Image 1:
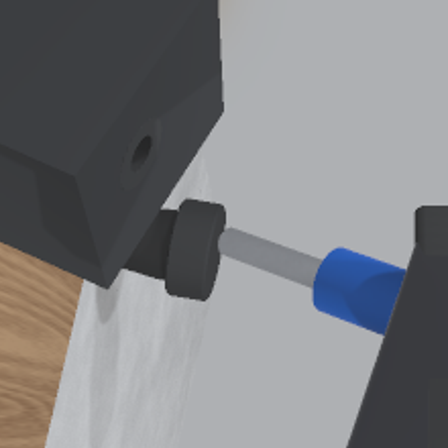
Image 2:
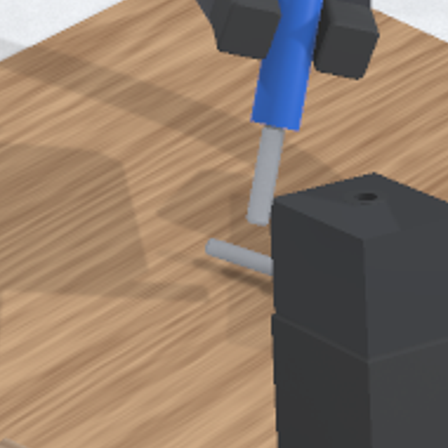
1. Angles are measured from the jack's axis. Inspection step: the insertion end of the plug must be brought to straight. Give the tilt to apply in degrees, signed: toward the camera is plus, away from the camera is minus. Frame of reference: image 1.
21.3°
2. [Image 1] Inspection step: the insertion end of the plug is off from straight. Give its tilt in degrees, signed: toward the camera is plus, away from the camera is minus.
-21.3°
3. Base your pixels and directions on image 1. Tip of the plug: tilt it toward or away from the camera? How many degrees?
Toward, 21.3°
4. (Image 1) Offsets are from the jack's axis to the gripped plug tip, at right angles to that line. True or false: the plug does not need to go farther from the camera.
True
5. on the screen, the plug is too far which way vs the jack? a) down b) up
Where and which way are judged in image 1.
a
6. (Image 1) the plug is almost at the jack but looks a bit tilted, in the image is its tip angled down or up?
its tip is angled down.
